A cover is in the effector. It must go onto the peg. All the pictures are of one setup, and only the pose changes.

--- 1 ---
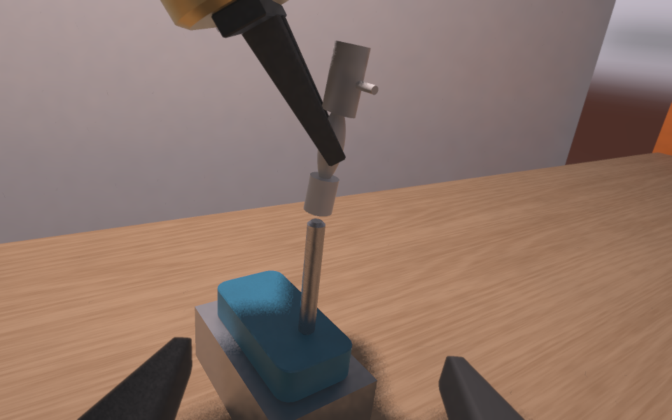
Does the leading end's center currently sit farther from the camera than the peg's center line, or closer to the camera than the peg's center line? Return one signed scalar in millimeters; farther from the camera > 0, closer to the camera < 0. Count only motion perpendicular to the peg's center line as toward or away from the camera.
0.0
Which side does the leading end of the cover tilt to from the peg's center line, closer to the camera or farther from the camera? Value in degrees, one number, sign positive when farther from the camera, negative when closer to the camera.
-1
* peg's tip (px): (316, 220)
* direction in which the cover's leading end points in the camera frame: [-0.21, 0.92, 0.34]
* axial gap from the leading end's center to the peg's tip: 4.9 mm

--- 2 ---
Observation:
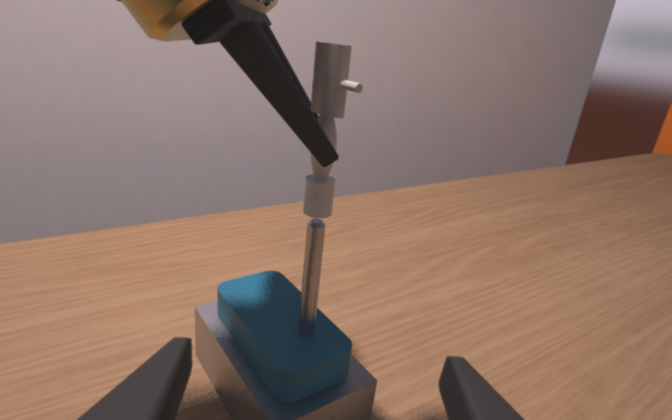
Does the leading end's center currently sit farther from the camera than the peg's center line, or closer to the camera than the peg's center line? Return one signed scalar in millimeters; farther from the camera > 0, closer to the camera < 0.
0.0
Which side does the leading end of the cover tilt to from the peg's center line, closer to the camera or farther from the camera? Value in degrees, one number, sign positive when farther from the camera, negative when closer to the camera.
0
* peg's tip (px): (316, 220)
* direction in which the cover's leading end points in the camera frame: [-0.10, 0.92, 0.37]
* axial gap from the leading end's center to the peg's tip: 4.0 mm

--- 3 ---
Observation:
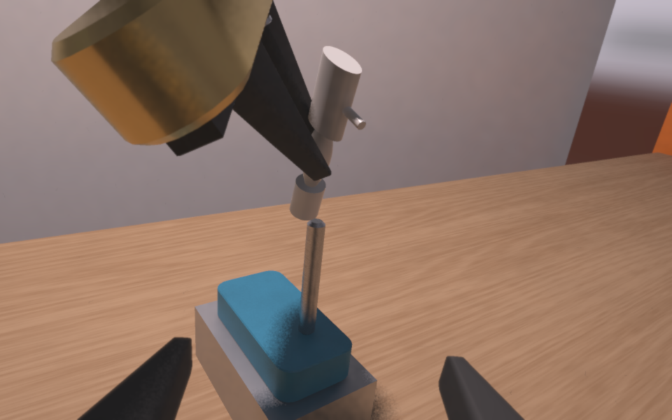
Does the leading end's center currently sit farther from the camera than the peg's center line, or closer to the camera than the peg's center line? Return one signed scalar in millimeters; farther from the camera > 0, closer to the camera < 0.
-0.5
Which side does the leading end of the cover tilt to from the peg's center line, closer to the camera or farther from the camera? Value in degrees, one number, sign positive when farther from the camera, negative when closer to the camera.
+20
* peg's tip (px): (316, 220)
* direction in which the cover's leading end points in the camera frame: [-0.23, 0.72, 0.66]
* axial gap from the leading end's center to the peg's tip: 4.7 mm

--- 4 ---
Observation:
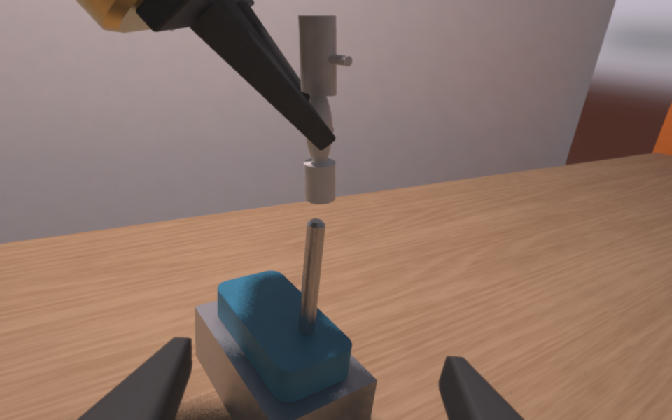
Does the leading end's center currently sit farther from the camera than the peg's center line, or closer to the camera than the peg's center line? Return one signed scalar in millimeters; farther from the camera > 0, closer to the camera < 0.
-6.5
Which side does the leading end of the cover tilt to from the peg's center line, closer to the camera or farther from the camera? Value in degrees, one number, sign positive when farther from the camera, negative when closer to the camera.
+3
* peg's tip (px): (316, 220)
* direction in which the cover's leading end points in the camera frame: [0.00, 0.91, 0.42]
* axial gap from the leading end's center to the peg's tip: 13.4 mm

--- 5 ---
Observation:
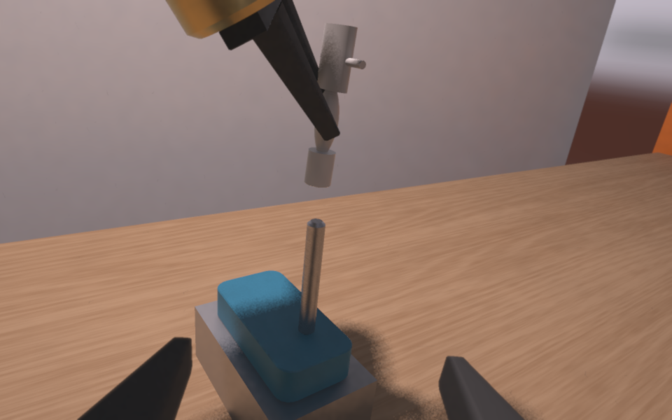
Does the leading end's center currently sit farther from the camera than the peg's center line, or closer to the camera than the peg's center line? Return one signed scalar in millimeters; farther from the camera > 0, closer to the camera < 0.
+19.7
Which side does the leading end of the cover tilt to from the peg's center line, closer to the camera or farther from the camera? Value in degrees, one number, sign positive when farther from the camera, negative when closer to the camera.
-2
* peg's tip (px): (316, 220)
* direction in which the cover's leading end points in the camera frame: [-0.16, 0.93, 0.34]
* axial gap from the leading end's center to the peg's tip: 11.2 mm

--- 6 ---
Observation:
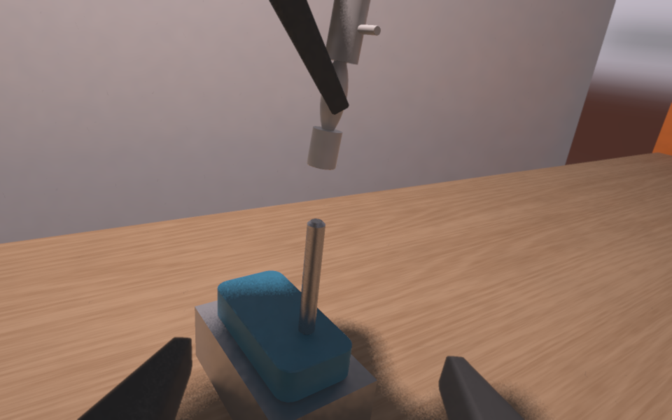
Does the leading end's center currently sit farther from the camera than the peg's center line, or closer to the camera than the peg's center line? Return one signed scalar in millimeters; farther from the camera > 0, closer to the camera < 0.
+5.0
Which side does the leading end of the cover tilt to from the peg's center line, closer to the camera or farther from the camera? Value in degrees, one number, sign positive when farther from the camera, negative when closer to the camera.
-4
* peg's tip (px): (316, 220)
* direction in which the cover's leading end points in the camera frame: [-0.19, 0.94, 0.30]
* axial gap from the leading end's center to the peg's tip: 24.5 mm

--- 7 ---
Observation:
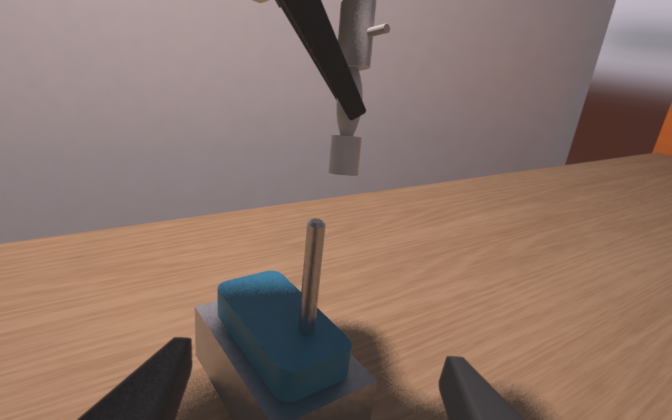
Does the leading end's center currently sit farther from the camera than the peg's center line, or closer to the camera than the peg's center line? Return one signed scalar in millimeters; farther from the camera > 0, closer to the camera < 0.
-0.3
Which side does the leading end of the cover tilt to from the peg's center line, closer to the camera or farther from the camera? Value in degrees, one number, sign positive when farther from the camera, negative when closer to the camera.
-14
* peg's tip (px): (316, 220)
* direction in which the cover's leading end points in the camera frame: [-0.08, 0.99, 0.13]
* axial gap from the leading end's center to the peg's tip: 23.4 mm

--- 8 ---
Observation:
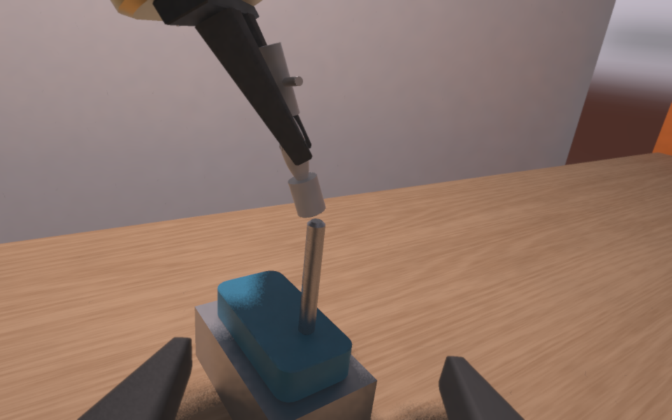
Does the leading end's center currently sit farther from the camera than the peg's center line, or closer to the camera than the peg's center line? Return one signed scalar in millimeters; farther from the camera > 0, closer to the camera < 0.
0.0
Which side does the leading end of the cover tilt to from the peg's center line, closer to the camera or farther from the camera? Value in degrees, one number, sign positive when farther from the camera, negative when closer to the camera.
+1
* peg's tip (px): (316, 220)
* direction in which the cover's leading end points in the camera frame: [0.23, 0.89, 0.39]
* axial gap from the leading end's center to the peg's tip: 4.4 mm
